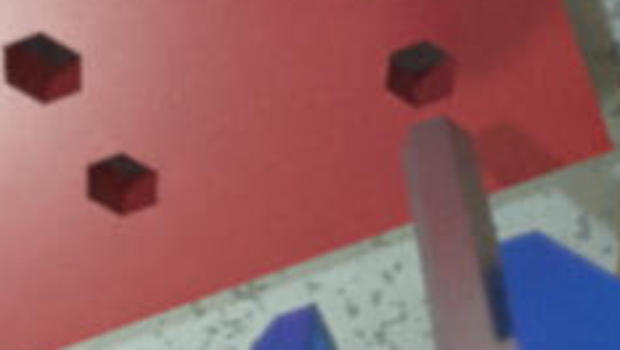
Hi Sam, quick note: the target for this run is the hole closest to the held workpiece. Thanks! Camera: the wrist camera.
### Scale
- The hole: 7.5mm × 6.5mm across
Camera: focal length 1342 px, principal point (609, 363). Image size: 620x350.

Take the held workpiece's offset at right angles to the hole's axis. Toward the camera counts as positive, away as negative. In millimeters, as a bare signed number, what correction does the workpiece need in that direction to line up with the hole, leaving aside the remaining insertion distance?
2

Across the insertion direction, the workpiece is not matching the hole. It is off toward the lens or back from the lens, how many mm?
Back from the lens, 2 mm.
